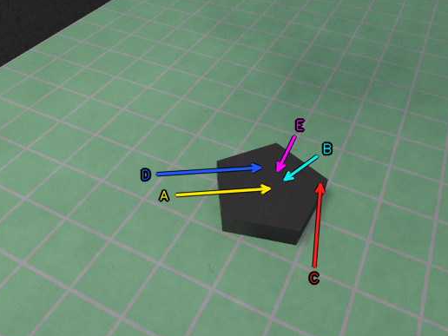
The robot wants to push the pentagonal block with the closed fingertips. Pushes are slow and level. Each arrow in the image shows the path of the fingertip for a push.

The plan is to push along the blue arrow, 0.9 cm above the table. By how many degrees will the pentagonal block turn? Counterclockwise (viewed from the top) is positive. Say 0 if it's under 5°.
-33
